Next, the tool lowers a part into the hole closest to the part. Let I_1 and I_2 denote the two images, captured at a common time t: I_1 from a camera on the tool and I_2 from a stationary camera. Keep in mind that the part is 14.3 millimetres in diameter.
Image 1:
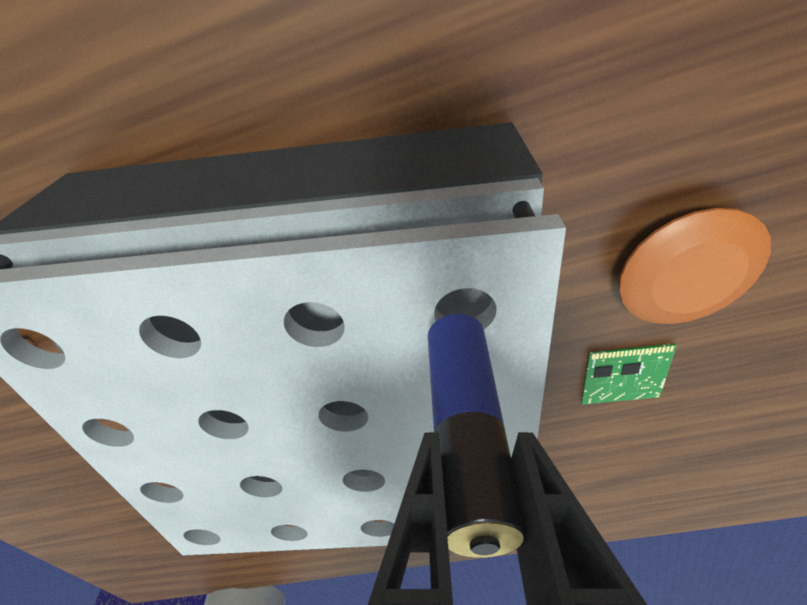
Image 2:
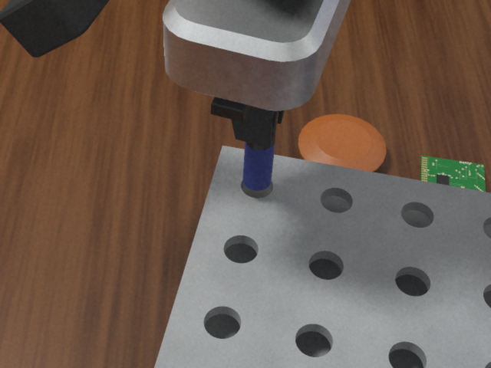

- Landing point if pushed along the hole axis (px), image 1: [452, 314]
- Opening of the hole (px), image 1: [465, 312]
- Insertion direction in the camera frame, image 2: [-0.05, 0.66, 0.75]
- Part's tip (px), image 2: [256, 180]
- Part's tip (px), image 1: [455, 334]
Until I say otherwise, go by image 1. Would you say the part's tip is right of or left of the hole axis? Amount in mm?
Left, 3.3 mm
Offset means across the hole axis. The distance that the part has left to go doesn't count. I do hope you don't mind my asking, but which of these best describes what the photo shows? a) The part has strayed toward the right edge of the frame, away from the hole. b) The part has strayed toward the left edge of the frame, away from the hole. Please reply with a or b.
b
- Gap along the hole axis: 7.8 mm
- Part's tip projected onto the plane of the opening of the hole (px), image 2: [256, 190]
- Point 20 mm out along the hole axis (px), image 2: [259, 159]
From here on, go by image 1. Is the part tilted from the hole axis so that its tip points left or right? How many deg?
0 degrees
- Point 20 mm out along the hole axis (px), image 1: [474, 369]
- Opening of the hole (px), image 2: [257, 185]
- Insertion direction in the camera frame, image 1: [0.00, -0.63, 0.77]
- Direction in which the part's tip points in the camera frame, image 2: [-0.05, 0.66, 0.75]
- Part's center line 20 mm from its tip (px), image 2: [259, 152]
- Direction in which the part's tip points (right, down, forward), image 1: [0.00, -0.63, 0.78]
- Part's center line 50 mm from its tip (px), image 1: [484, 541]
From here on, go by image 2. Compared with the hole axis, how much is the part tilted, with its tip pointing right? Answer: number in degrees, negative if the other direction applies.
0
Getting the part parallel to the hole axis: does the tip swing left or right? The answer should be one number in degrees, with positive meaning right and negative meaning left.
0
